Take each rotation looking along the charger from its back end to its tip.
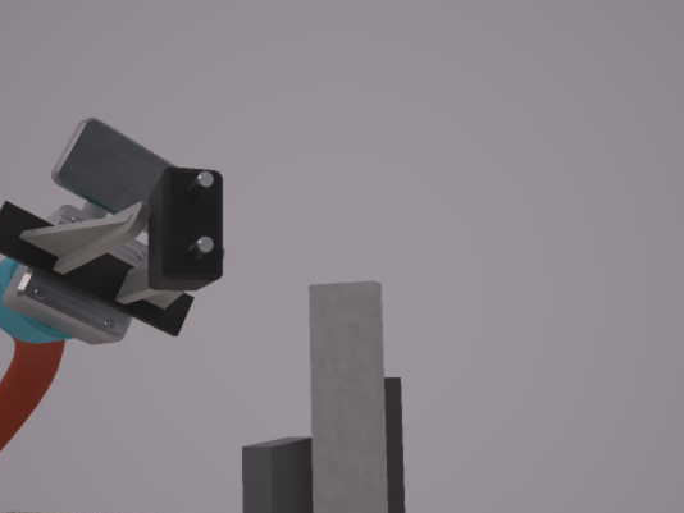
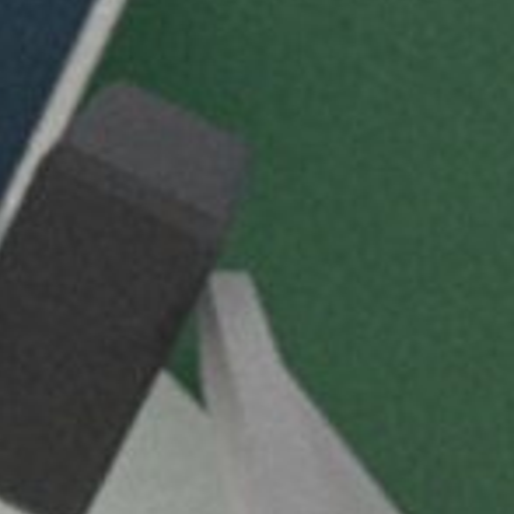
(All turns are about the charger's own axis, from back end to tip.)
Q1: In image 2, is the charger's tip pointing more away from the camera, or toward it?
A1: Away
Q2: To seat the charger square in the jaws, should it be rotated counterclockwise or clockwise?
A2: Counterclockwise
